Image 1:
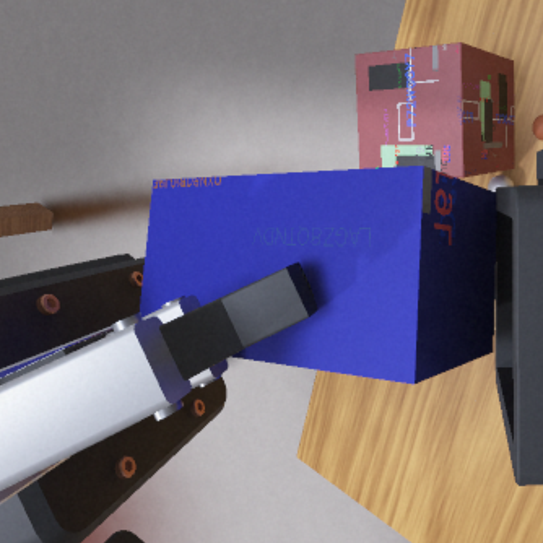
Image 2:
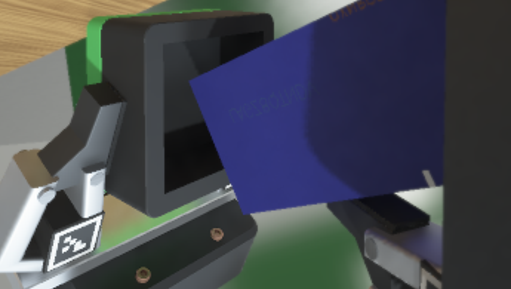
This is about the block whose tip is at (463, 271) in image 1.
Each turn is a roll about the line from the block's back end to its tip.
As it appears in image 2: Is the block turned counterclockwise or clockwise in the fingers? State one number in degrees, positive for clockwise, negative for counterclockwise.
-8
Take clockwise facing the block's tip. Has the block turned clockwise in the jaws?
Yes
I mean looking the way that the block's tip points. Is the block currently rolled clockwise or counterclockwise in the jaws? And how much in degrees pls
8° counterclockwise
